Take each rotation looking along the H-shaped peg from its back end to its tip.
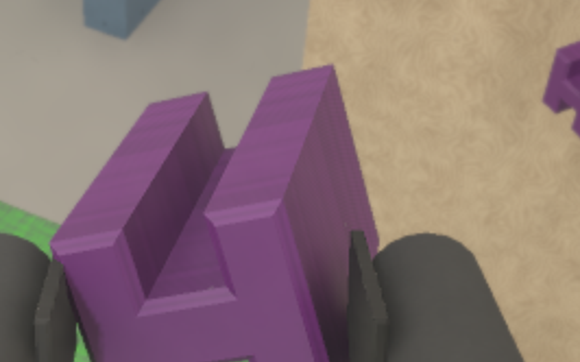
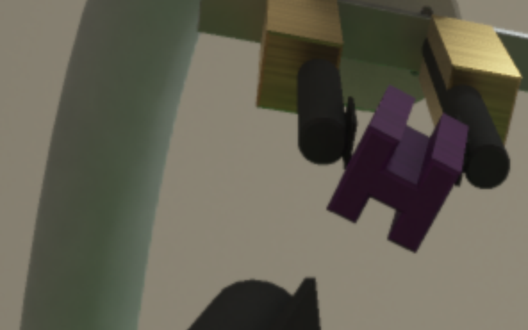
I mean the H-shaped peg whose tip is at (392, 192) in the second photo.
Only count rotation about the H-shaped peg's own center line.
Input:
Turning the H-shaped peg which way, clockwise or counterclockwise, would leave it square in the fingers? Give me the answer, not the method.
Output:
clockwise
